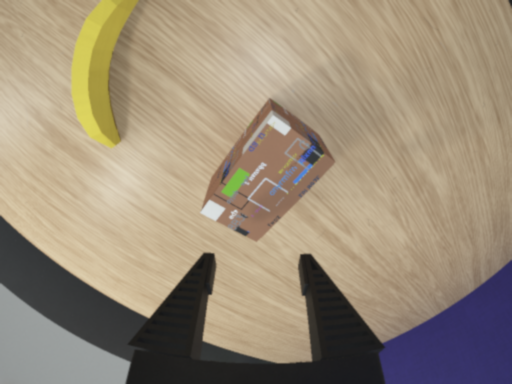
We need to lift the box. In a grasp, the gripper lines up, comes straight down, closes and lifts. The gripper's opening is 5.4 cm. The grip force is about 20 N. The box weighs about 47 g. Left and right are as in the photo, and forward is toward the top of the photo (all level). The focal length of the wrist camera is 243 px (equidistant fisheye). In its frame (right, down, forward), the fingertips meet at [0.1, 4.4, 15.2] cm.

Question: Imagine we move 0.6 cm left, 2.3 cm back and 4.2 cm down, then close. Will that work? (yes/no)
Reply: no

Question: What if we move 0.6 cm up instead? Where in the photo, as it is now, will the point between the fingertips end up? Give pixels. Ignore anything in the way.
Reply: [257, 266]

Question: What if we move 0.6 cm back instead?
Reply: [257, 266]

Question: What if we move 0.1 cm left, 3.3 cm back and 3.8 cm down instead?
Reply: [256, 250]

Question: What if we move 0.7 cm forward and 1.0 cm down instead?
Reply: [257, 241]
